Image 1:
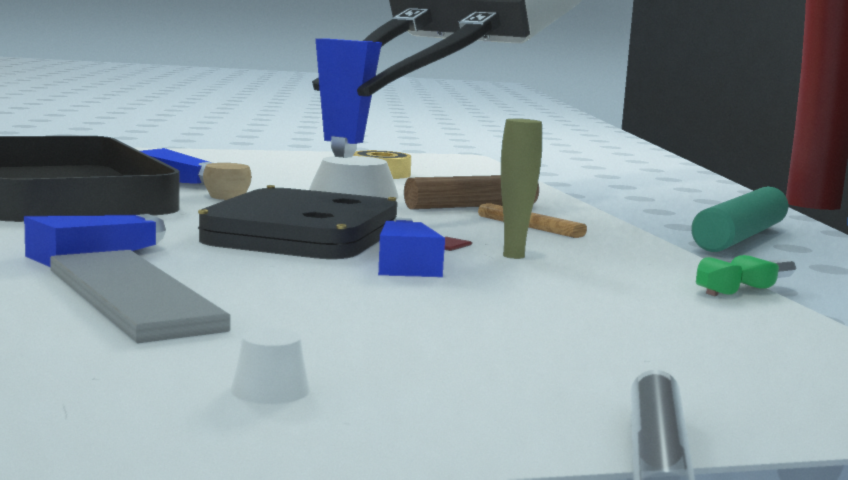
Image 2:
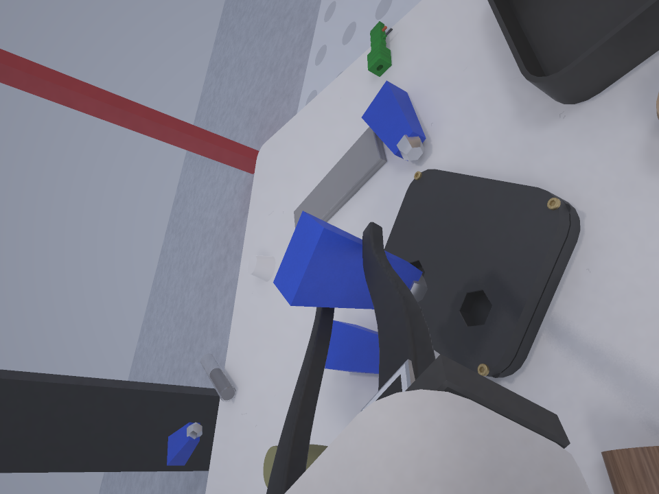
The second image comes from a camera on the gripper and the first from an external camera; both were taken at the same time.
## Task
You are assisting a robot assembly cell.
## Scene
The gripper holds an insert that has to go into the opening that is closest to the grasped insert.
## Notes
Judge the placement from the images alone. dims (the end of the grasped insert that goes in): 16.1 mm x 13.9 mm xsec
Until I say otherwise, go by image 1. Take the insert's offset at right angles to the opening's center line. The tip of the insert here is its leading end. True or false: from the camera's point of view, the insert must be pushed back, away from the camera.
True
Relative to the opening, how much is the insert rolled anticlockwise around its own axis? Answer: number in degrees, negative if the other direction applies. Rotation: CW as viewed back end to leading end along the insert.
-6.3
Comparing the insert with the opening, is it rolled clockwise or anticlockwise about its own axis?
clockwise
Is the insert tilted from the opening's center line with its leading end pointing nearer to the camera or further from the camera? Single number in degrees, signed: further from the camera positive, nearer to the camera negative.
-1.0
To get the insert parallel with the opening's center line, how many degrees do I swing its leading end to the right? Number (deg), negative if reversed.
0.7
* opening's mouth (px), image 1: [346, 201]
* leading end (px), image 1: [342, 156]
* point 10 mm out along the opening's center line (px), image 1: [347, 183]
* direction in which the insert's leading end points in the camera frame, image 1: [-0.06, 0.98, 0.19]
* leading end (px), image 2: [419, 289]
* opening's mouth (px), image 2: [474, 308]
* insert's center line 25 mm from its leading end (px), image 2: [375, 277]
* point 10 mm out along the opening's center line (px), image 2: [459, 304]
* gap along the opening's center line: 26.0 mm
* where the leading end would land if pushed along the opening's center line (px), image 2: [459, 300]
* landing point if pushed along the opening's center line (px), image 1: [341, 203]
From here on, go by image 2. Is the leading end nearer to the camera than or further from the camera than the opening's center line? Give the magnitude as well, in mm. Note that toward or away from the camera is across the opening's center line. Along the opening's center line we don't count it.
9.6 mm further
